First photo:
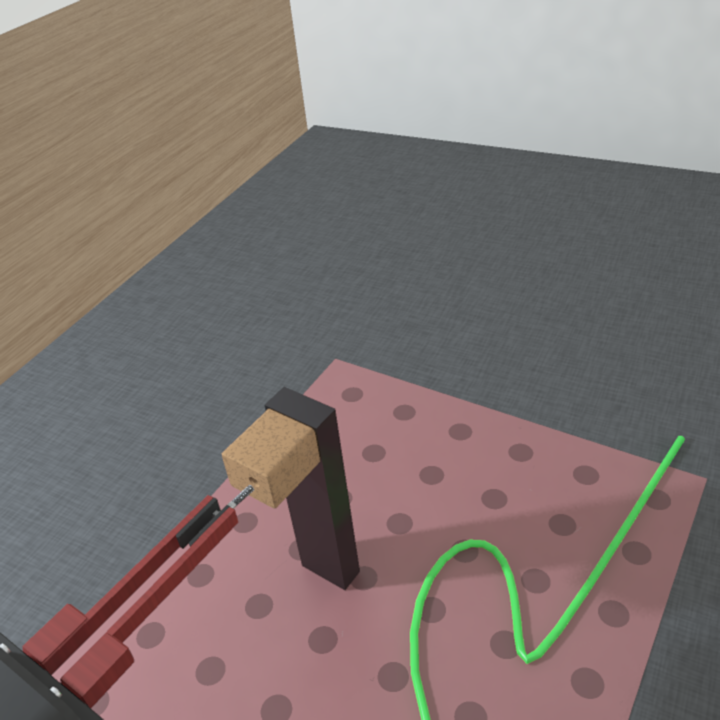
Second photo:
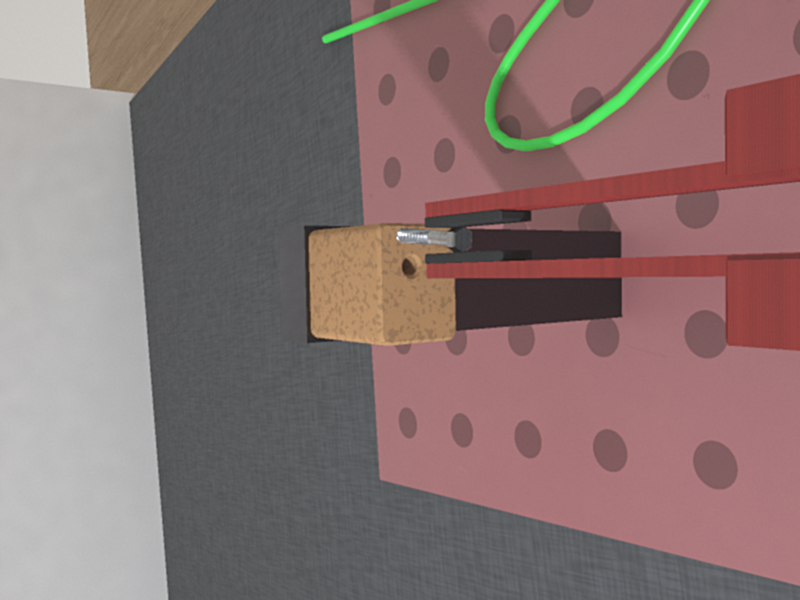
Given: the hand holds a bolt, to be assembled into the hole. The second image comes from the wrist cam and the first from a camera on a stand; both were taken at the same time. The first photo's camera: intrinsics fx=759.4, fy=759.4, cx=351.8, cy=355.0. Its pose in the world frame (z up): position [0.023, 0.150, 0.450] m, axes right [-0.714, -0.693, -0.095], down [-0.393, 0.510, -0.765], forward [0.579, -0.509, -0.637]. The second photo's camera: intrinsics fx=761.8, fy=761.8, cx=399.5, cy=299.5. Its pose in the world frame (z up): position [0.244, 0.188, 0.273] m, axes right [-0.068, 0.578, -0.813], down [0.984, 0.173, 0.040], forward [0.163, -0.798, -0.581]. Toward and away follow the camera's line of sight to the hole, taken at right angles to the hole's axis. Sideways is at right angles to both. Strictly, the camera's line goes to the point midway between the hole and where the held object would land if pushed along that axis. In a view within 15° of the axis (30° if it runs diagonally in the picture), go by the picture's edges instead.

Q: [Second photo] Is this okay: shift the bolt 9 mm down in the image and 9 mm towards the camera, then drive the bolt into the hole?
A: Not yet. That move goes the wrong way. Swing the bolt's rear end 6° up in the image, pivoting on its tip. Move the bolt 9 mm down in the image and 9 mm away from the camera. Then guide it straight in.
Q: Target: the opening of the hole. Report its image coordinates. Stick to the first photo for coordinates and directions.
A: [254, 482]
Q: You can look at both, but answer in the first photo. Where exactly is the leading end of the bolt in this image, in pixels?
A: [251, 487]
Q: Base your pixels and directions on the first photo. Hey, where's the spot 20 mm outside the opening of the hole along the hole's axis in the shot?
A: [229, 507]
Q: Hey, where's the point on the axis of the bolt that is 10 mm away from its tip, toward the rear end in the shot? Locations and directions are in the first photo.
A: [237, 500]
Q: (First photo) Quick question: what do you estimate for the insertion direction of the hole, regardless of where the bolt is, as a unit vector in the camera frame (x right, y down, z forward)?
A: [0.58, -0.56, 0.59]
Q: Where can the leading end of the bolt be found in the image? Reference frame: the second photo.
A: [402, 235]
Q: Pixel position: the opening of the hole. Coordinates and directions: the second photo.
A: [411, 266]
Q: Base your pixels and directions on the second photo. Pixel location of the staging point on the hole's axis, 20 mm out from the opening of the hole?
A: [456, 264]
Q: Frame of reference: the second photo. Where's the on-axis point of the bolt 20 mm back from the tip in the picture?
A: [450, 238]
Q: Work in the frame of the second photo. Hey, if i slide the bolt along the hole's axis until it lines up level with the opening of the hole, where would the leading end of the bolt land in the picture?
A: [383, 236]
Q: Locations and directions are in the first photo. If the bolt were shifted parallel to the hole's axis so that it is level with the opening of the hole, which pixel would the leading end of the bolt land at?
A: [262, 476]
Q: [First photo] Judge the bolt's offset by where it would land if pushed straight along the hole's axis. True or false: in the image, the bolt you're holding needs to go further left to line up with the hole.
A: True
